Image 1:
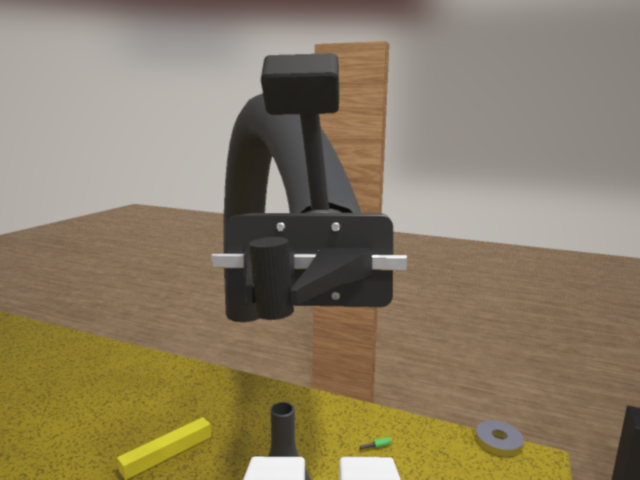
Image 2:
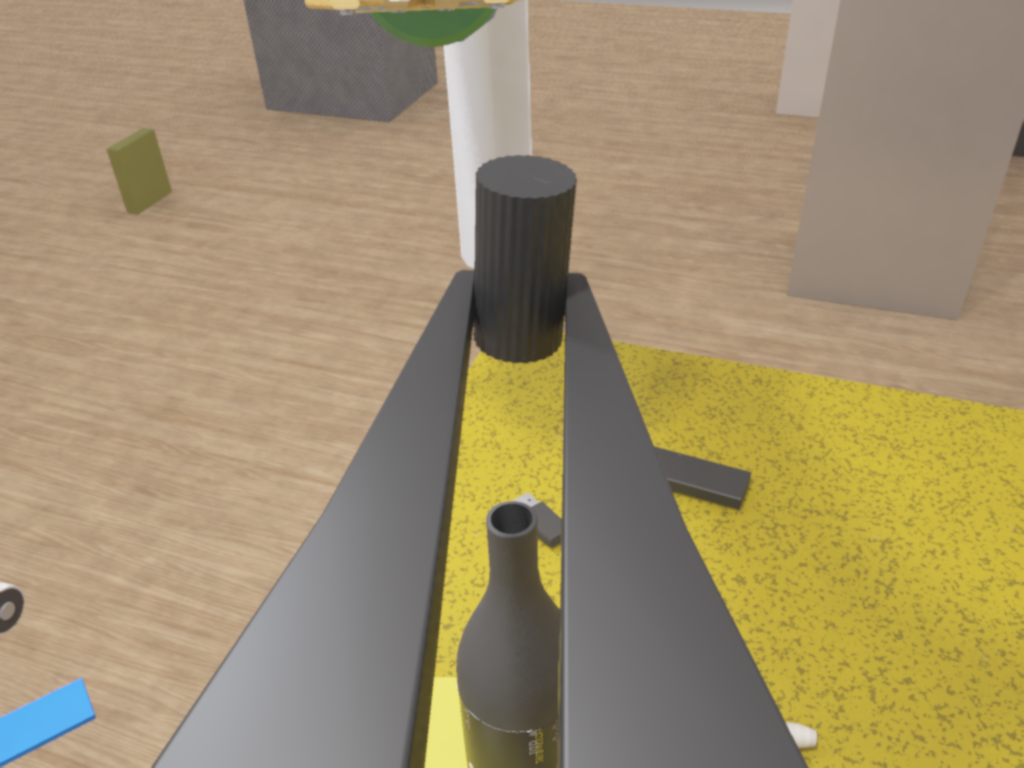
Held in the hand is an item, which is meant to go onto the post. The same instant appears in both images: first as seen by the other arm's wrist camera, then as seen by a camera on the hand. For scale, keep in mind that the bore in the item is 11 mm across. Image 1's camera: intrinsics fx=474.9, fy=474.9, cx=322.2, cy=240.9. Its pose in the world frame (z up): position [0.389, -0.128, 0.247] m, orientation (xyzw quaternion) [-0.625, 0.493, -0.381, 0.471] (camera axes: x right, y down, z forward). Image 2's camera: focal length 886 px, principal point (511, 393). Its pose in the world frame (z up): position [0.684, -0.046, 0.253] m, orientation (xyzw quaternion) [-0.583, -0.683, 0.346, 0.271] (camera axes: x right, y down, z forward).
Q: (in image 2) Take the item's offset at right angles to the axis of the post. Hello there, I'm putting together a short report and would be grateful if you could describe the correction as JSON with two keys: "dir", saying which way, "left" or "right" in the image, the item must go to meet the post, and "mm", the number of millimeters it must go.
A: {"dir": "left", "mm": 2.6}
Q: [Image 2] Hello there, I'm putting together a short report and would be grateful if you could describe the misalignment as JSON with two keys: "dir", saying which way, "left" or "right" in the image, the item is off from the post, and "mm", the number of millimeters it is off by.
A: {"dir": "right", "mm": 2.6}
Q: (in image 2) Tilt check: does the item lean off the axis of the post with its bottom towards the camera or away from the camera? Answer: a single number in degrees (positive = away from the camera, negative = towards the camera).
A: 0.5
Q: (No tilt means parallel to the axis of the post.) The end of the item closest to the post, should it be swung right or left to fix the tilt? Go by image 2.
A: It should be swung right.
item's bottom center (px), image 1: (275, 312)
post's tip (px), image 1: (282, 408)
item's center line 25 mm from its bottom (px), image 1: (269, 253)
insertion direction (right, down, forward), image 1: [-0.01, 0.96, 0.27]
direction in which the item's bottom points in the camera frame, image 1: [0.06, 0.96, 0.26]
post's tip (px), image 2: (511, 518)
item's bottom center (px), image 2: (517, 337)
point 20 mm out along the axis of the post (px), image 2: (507, 444)
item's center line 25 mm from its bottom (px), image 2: (524, 204)
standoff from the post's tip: 44.9 mm
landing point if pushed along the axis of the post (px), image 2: (524, 519)
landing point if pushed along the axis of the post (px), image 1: (276, 407)
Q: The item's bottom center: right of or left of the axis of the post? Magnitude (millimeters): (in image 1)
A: left, 2.5 mm
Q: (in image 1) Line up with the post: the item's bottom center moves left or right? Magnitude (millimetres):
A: right, 2.5 mm
